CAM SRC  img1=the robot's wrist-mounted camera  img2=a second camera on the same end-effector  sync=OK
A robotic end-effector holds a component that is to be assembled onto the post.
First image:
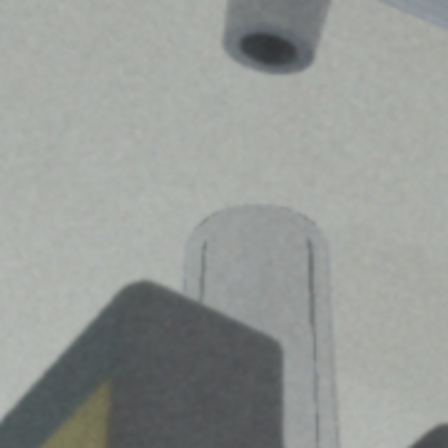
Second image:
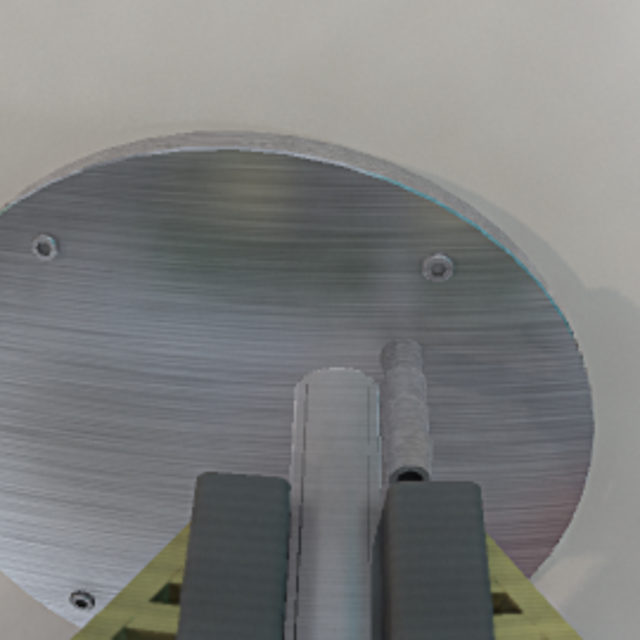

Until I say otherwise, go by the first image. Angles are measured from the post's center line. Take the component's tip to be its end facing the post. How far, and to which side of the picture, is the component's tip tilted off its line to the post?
7.2° to the left

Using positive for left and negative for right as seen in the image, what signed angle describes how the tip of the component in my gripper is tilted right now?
7.2°

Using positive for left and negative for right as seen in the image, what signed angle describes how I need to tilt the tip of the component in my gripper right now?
-7.2°

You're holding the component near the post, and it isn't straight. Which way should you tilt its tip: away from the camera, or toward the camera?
toward

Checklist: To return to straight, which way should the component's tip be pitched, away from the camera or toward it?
The tip should be pitched 20.5° toward the camera.

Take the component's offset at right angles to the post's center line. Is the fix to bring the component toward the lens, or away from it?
Toward the lens, 17 mm.

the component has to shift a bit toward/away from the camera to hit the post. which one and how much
toward, 17 mm
